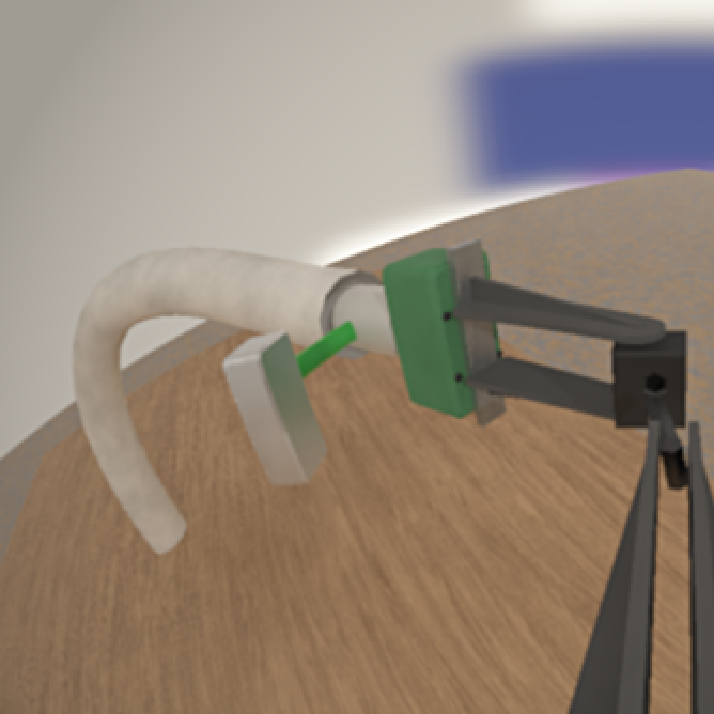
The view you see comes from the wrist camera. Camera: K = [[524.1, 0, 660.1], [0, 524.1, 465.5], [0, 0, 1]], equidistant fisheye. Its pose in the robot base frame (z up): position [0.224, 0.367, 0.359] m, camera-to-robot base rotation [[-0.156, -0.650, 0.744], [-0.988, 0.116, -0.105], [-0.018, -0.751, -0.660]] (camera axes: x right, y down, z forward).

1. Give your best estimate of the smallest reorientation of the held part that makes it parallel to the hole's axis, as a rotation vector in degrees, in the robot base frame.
[-1, 0, -12]

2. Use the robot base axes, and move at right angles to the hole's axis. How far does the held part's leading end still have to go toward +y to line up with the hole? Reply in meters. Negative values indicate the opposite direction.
0.0000

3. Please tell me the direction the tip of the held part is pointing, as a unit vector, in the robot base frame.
[1.00, 0.04, -0.09]

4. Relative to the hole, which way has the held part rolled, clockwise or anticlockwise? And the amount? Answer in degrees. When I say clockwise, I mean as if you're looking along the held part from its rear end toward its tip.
Anticlockwise, 9°

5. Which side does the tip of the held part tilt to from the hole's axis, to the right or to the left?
Left

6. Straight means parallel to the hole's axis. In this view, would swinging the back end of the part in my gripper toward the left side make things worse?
No

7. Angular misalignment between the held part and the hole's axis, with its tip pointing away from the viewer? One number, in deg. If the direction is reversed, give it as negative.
1

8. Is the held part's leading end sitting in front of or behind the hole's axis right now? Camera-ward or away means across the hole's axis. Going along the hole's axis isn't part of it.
Behind

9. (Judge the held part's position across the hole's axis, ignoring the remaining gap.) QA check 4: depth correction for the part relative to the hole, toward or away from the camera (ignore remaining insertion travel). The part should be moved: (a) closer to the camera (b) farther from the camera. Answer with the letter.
a

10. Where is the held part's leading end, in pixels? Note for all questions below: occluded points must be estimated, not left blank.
[653, 404]

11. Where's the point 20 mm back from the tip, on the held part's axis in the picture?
[664, 433]

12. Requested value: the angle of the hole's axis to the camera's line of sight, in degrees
28°

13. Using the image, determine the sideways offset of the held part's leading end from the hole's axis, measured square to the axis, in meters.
0.0014 m
